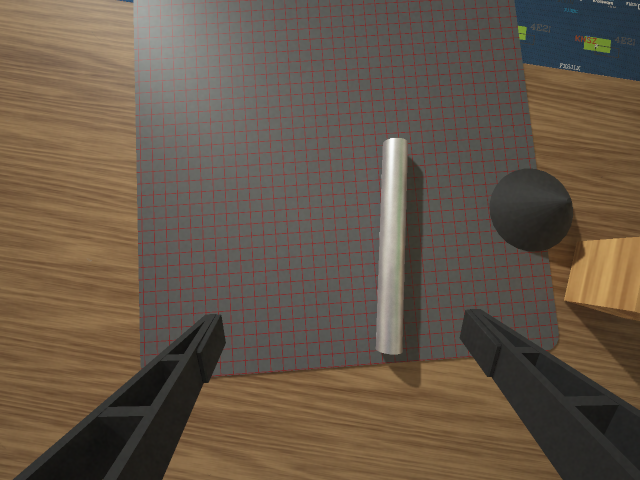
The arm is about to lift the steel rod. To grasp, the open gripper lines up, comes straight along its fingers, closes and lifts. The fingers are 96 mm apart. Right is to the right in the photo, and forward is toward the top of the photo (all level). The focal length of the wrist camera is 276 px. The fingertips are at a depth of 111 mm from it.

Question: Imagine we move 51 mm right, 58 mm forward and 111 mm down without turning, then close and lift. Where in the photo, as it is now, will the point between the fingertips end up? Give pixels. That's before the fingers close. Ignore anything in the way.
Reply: (391, 222)

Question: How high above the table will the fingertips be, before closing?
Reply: 19 mm

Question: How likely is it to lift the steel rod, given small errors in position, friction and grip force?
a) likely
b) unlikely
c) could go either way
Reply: c
